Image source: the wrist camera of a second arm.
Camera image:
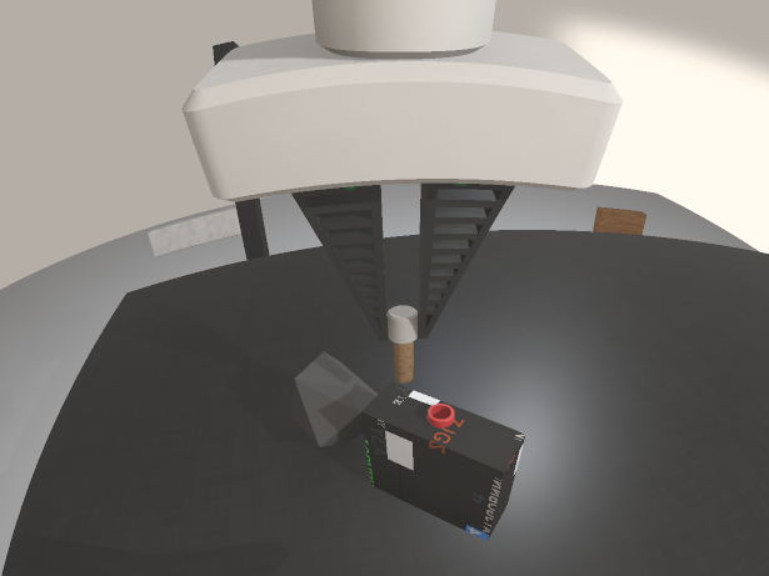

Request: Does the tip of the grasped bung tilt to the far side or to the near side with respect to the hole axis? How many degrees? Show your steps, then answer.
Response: If it were straight, the grasped bung would be seen about 52° from end-on
It's seen about 52° from end-on
Its tail end leans 52 - 52 = 0°
Answer: 0 degrees
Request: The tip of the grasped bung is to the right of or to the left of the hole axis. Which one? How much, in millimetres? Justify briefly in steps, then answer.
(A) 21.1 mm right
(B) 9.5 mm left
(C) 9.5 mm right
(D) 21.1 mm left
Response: Tip at x=404, y=377, hole at x=441, y=412
Gap along the axis ≈ 8.2 mm
Pushed straight in, it lands at x=404, y=388
Its miss has a component of 36.3 px left
Scale that way ≈ 1.72 px/mm
Offset = 36.3 / 1.72 = 21.1 mm
Answer: D
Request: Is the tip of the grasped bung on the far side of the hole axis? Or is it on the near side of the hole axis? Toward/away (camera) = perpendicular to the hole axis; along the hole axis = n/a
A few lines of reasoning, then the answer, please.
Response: Tip at x=404, y=377, hole at x=441, y=412
Gap along the axis ≈ 8.2 mm
Pushed straight in, it lands at x=404, y=388
Its miss has a component of 23.9 px to the far side
Scale that way ≈ 1.13 px/mm
Offset = 23.9 / 1.13 = 21.2 mm
Answer: Far side
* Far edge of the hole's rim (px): x=440, y=405
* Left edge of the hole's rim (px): x=430, y=412
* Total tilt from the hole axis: 0 degrees
